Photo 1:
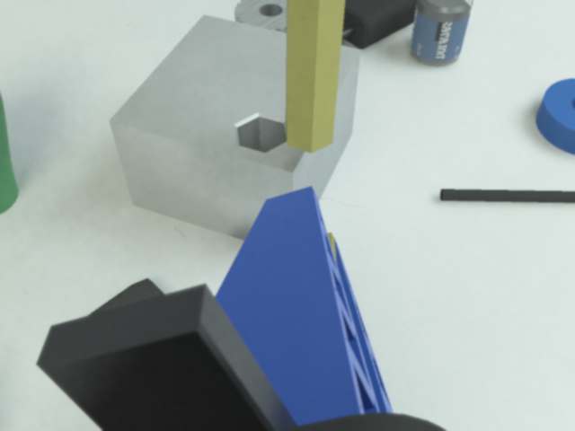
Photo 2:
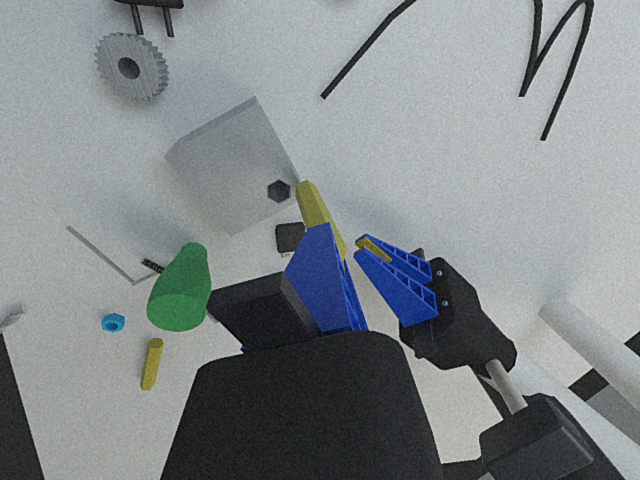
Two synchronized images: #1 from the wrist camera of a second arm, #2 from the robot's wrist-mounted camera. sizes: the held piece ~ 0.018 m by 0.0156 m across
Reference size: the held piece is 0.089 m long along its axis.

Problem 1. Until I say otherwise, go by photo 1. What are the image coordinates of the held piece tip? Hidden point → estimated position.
(308, 136)

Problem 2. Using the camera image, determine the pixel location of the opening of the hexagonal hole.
(261, 132)

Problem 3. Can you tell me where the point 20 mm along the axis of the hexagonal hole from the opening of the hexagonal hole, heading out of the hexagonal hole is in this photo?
(260, 88)

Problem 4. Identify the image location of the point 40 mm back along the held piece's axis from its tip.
(313, 35)

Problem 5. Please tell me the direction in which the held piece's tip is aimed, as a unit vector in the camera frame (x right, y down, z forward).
[-0.01, 0.66, 0.75]

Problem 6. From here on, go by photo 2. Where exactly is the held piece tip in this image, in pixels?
(305, 190)

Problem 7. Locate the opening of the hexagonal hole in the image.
(278, 192)

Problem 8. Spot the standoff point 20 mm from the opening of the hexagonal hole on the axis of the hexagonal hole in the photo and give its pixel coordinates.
(281, 202)

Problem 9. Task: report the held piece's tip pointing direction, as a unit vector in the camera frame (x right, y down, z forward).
[-0.20, -0.53, 0.82]

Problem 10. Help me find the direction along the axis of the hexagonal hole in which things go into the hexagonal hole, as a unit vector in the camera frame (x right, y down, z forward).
[-0.20, -0.54, 0.82]

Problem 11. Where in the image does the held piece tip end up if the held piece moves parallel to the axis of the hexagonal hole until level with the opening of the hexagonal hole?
(303, 185)

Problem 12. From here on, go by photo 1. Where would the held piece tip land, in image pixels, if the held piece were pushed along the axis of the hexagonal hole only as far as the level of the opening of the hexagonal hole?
(308, 155)

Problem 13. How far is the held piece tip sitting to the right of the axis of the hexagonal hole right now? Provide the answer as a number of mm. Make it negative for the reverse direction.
17

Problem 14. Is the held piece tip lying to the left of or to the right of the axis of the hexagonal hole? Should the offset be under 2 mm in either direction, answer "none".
Right

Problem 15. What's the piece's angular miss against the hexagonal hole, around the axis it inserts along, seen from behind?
4 degrees clockwise

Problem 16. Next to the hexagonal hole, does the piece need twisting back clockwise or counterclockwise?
counterclockwise

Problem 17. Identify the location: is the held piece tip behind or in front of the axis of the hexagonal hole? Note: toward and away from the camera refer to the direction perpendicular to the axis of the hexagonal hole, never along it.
In front

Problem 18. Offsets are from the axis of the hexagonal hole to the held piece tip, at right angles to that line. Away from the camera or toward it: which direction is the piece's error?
Toward the camera.

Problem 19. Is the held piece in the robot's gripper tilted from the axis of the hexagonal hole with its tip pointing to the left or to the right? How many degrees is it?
Left, 1°

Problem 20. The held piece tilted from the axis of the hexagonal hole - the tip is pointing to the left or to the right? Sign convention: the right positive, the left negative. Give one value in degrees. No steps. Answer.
-1
